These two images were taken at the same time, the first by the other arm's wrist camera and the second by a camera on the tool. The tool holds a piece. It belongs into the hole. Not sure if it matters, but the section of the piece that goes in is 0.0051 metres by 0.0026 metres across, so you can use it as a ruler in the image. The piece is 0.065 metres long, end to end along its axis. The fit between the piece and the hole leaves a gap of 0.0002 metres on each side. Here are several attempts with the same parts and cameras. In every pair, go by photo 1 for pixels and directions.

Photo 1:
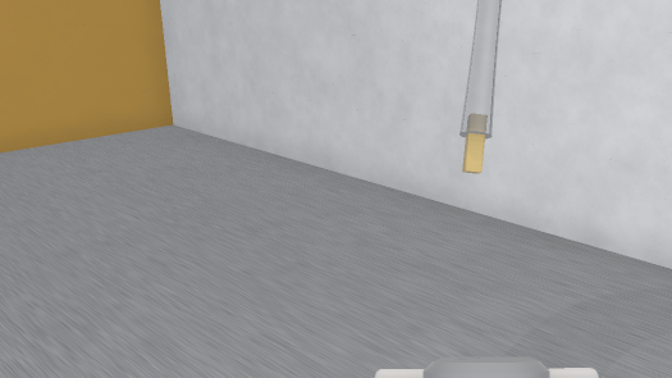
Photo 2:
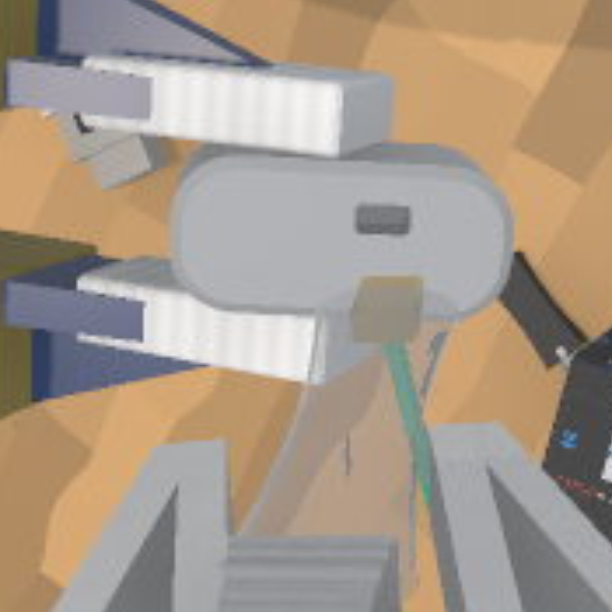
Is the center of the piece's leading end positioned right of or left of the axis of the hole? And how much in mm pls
Right, 0.6 mm

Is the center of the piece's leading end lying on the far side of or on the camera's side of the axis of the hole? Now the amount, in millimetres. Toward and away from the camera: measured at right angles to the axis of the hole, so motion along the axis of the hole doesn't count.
Camera's side, 1.4 mm

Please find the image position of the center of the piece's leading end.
(471, 172)

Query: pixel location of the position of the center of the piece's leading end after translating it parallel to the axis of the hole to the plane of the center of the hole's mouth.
(473, 358)

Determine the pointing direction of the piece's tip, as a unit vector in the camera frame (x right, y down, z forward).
[-0.10, 0.99, -0.06]

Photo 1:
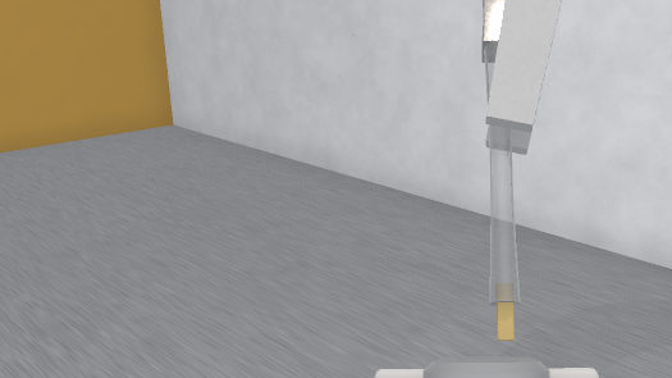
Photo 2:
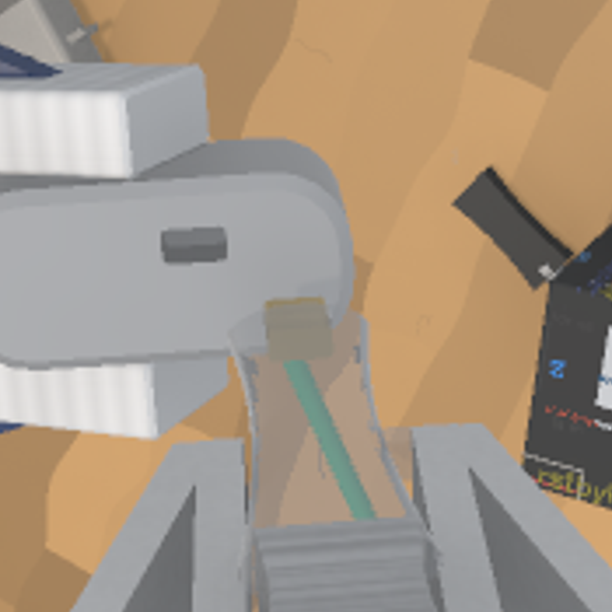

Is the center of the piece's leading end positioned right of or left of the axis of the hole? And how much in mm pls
Right, 5.6 mm

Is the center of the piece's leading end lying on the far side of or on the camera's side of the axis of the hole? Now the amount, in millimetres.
Far side, 8.0 mm

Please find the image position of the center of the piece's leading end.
(505, 340)

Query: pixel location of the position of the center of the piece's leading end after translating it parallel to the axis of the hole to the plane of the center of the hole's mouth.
(506, 357)

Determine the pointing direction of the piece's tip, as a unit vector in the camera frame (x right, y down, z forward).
[0.01, 0.97, -0.25]

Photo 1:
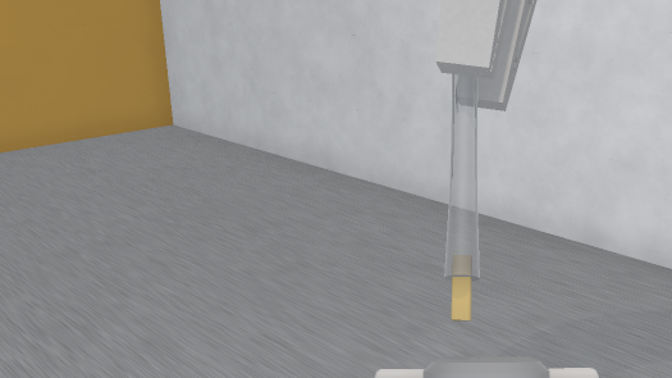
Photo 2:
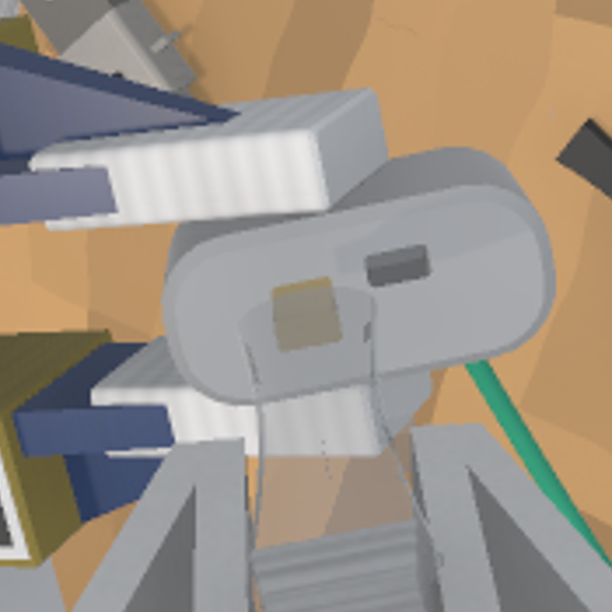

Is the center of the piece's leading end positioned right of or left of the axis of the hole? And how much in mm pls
Left, 1.0 mm

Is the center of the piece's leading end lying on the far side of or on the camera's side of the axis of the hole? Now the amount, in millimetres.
Camera's side, 8.3 mm

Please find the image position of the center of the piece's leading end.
(461, 320)

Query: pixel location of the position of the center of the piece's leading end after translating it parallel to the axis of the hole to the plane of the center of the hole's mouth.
(461, 360)

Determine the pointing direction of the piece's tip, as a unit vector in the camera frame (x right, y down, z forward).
[-0.01, 0.97, -0.23]
